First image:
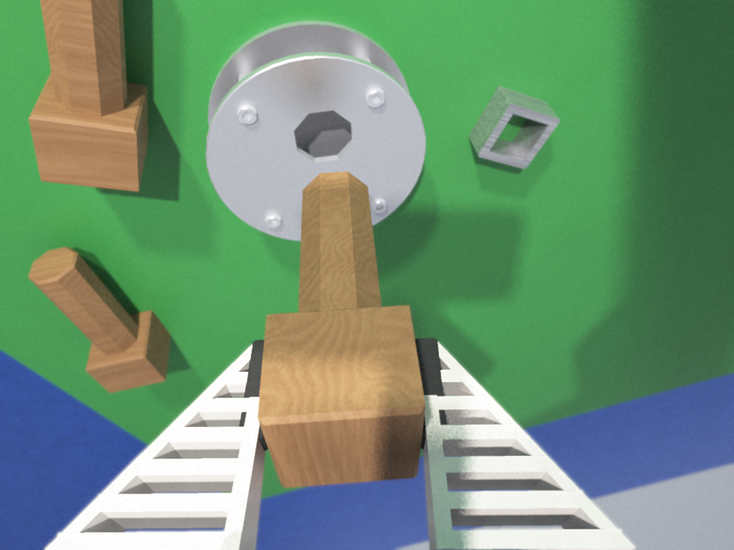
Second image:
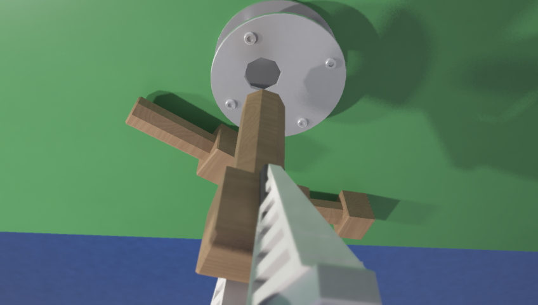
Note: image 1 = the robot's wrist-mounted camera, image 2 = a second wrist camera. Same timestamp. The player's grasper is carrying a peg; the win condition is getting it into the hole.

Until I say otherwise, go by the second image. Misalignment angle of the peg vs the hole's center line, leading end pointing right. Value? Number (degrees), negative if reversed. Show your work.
Leading end at [263, 105]
50 mm back along its center line: [256, 186]
If it were straight, that would be at [267, 179]
The difference has a component of 10.7 px left
At about 2.68 px/mm, that's 10.7 / 2.68 = 4.0 mm
Its tail end leans asin(4.0 / 50) = 5° that way, so its leading end points right
=> +5

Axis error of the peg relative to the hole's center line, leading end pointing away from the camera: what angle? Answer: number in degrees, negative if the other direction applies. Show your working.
If it were straight, the peg would be seen about 32° from end-on
It's seen about 37° from end-on
Its tail end leans 37 - 32 = 5° away from the camera, so its leading end points toward the camera
=> -5
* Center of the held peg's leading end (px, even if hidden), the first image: [336, 196]
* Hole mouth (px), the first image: [324, 137]
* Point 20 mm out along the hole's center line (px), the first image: [331, 173]
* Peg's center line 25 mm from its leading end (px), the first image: [338, 253]
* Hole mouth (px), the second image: [262, 75]
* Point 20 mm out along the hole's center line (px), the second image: [263, 93]
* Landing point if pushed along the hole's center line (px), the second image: [262, 75]
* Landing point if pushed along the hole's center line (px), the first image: [324, 137]

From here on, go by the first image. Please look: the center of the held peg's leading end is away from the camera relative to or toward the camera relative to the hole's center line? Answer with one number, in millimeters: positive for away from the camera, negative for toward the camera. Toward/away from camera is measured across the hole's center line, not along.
-0.1
